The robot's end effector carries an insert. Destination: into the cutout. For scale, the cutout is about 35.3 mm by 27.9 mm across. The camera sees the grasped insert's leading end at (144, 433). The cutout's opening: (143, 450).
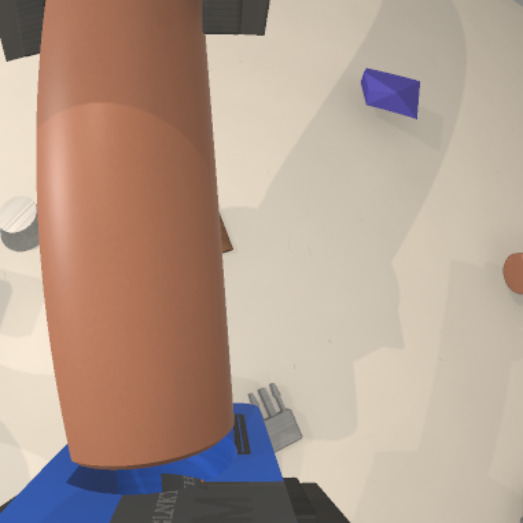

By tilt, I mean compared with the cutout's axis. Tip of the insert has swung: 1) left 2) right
2
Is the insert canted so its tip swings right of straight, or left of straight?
Right
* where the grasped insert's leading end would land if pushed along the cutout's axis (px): (144, 446)
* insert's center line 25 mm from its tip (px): (127, 300)
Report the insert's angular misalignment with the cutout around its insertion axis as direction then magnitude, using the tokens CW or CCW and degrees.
CCW 2
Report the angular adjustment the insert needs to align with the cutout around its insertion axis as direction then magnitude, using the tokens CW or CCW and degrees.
CW 2
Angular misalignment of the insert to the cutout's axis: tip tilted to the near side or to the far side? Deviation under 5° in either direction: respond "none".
none
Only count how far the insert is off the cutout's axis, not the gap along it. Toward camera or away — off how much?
2.2 mm away from the camera.
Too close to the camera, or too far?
Too far.
